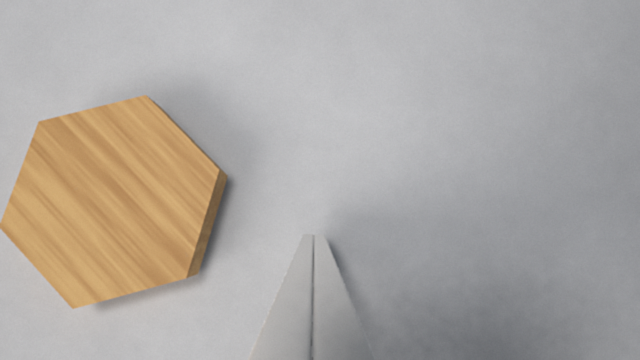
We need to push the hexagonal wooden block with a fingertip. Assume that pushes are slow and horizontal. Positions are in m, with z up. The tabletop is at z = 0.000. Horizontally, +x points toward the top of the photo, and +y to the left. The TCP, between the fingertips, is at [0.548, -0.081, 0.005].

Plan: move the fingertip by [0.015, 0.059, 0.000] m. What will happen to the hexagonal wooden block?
It slides along with almost no turn.

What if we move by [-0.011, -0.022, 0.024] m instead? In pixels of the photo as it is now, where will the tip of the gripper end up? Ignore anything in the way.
[390, 291]
